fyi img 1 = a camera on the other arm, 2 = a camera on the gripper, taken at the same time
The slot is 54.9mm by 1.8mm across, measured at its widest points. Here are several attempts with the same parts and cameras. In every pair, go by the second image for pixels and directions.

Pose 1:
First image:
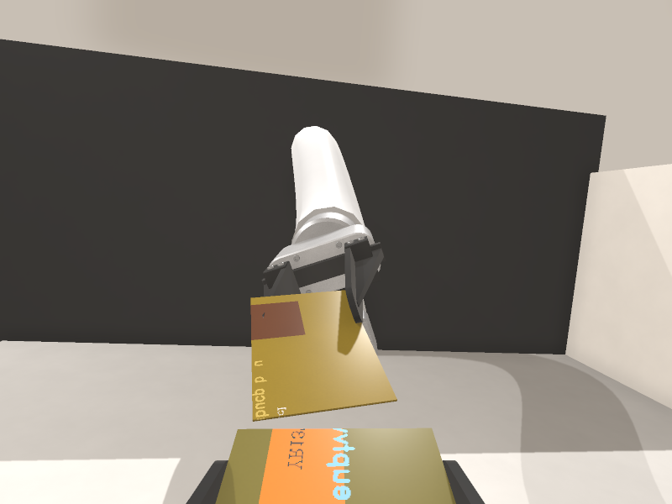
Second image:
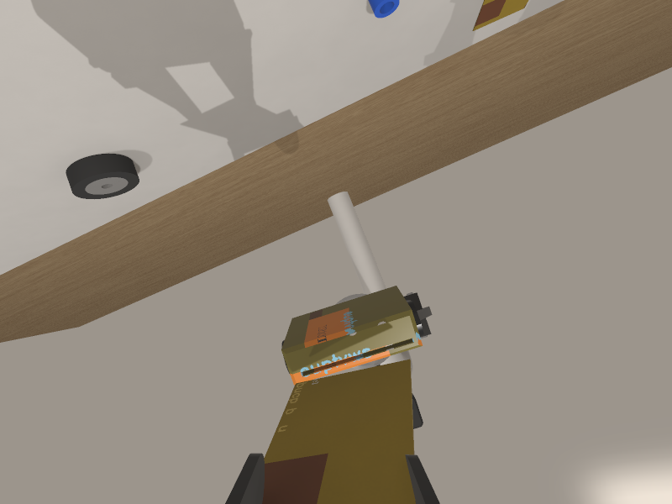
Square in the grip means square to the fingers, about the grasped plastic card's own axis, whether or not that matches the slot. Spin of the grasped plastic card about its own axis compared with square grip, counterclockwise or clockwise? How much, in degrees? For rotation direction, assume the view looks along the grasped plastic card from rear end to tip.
19.7° counterclockwise
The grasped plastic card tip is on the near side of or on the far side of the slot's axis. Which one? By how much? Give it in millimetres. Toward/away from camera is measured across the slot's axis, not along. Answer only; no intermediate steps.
1.7 mm to the far side
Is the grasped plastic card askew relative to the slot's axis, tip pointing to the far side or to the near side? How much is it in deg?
7.1° to the near side
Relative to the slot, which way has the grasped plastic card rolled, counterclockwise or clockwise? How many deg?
0.5° counterclockwise
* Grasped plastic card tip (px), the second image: (351,372)
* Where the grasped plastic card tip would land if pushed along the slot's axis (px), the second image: (350,361)
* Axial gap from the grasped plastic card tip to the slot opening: 11.1 mm

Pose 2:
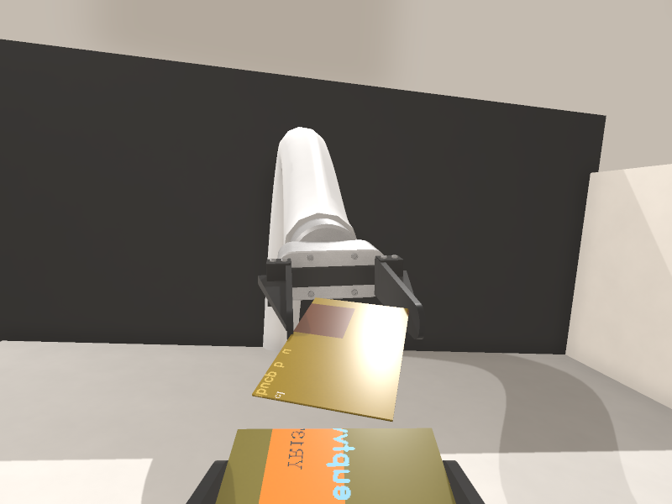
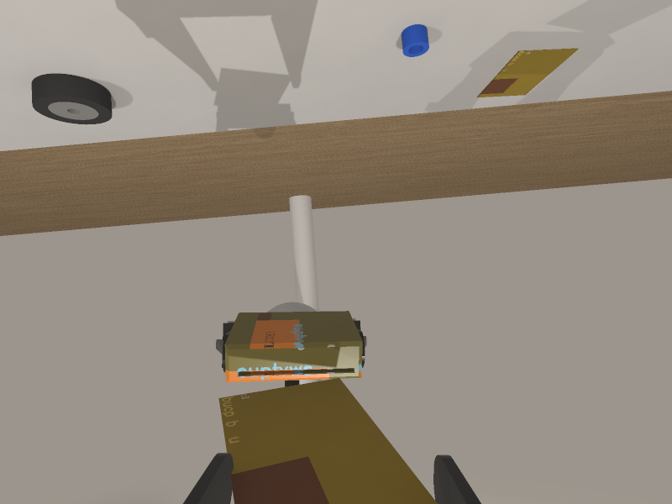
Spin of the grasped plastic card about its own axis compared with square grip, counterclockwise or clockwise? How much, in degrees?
0.2° clockwise
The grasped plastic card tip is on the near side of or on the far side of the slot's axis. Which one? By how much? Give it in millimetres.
1.6 mm to the far side
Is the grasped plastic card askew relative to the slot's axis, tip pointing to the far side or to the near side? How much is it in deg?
0.4° to the near side
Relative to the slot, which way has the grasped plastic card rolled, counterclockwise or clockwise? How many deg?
0.4° counterclockwise
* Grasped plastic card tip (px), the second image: (282,388)
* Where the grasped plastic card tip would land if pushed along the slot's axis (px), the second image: (282,375)
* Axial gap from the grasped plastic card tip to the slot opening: 11.9 mm
